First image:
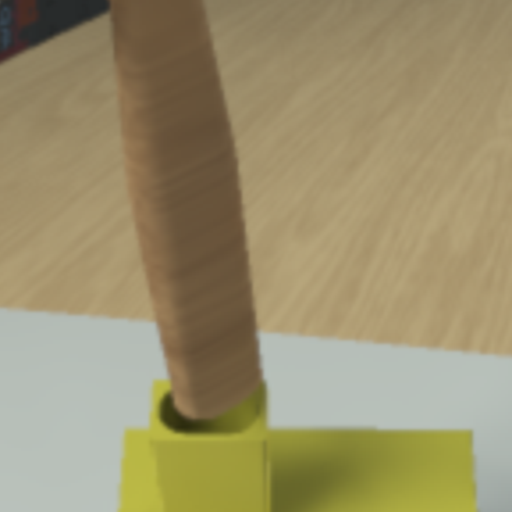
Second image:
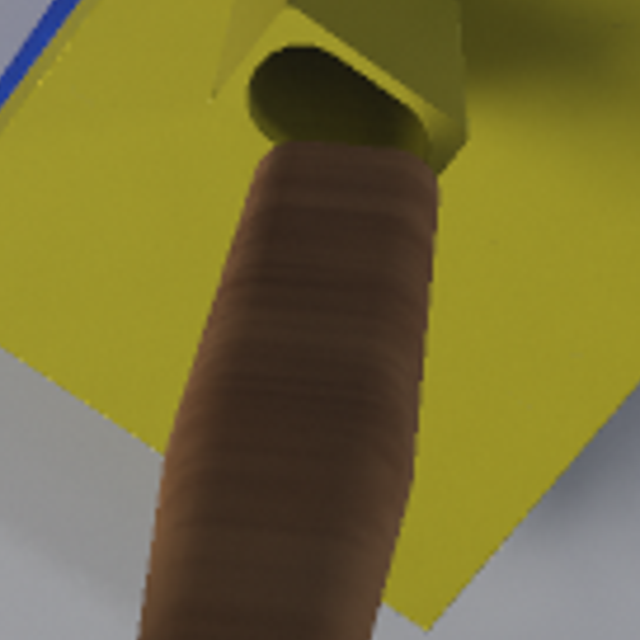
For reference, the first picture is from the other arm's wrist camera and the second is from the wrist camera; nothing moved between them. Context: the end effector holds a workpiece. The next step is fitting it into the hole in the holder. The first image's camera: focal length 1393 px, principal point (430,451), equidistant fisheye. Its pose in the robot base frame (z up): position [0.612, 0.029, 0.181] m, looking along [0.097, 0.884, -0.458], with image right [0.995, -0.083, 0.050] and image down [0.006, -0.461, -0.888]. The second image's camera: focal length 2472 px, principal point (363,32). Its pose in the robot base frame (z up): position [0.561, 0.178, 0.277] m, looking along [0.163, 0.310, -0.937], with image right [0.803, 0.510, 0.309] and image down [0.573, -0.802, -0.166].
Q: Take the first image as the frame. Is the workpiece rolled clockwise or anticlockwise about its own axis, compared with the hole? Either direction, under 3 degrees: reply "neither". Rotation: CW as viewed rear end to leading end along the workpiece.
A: Anticlockwise

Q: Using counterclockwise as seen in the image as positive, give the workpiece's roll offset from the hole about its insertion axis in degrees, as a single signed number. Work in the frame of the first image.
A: 32

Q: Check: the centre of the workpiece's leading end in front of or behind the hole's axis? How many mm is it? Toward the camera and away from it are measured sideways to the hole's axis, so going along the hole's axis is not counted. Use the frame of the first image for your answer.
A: In front, 1.7 mm

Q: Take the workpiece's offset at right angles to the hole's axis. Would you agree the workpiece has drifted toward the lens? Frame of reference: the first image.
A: Yes

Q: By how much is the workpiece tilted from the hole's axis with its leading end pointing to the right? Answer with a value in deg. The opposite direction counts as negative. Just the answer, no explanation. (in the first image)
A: +3
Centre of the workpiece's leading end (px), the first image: (221,399)
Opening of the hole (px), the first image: (208,409)
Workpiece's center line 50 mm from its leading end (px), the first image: (186,197)
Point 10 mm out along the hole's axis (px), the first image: (205,376)
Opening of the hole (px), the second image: (338,123)
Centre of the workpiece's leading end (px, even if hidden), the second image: (349,174)
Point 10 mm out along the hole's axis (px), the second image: (335,164)
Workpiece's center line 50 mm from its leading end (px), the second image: (296,431)
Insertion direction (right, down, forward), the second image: [0.02, -0.29, 0.96]
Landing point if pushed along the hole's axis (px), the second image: (350,152)
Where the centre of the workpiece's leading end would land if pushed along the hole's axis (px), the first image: (222,417)
